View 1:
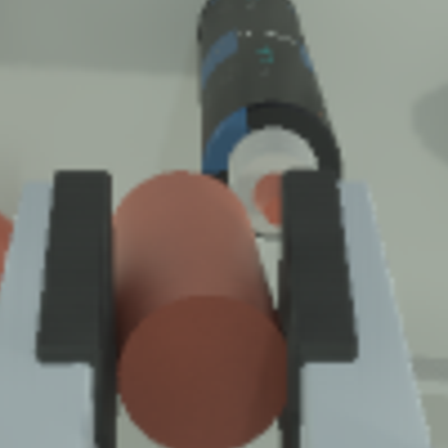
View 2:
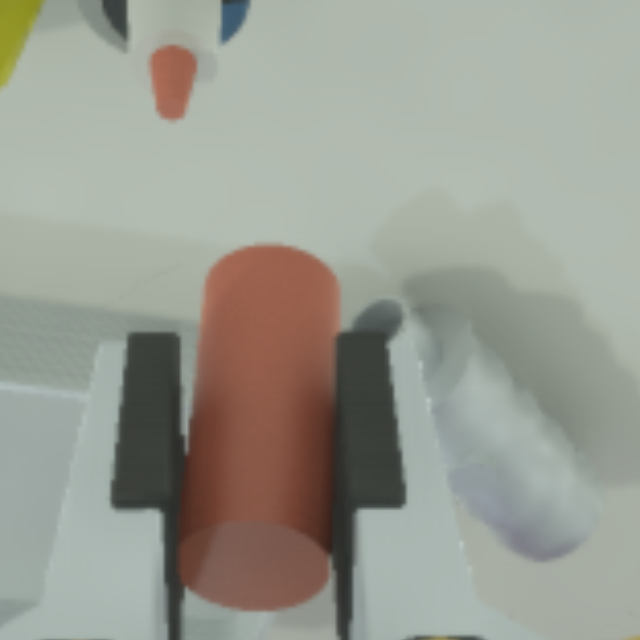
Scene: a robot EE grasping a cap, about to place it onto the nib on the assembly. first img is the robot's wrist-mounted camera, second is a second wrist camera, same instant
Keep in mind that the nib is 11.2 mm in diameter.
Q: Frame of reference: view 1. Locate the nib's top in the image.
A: [279, 211]
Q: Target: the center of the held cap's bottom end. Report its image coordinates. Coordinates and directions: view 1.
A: [180, 239]
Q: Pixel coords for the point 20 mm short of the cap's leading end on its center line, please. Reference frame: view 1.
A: [193, 309]
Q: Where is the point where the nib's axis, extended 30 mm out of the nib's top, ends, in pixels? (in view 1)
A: [292, 291]
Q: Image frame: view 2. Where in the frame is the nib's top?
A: [171, 109]
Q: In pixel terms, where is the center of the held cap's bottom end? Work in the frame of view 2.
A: [272, 292]
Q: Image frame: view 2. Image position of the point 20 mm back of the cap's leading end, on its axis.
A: [262, 436]
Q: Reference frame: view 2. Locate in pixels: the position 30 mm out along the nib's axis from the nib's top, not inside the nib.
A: [164, 309]
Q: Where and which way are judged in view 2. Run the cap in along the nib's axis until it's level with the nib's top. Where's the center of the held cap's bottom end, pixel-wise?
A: [270, 134]
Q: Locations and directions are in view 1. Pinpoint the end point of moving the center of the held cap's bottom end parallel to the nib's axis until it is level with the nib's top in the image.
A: [181, 180]
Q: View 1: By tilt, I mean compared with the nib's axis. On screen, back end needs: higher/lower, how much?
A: Higher, 3°
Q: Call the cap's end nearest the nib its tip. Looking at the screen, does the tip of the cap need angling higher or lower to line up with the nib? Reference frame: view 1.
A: Lower
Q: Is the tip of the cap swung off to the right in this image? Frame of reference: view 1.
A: No.
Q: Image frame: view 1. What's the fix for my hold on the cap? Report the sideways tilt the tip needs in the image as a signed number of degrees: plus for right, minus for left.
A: 4°
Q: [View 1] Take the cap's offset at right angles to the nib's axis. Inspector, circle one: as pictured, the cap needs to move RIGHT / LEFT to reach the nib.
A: Right
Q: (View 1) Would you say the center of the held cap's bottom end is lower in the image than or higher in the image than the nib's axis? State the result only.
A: Higher
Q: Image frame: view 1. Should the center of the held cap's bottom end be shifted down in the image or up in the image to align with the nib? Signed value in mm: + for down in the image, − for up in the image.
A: 3.9
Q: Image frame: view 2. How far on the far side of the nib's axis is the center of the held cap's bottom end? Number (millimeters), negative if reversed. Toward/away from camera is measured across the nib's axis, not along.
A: 3.5
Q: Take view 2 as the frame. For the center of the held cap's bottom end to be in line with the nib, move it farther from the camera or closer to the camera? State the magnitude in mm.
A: 3.5 mm closer
